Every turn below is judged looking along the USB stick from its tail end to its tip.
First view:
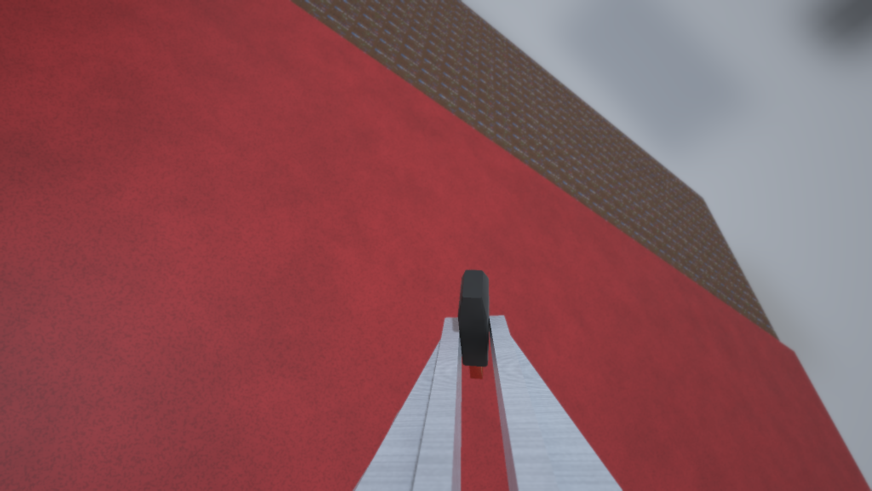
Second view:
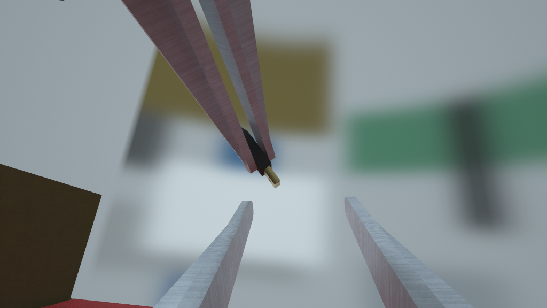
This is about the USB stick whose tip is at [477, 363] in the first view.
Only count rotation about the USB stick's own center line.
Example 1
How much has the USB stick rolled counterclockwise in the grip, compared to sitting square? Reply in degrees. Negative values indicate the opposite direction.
-6
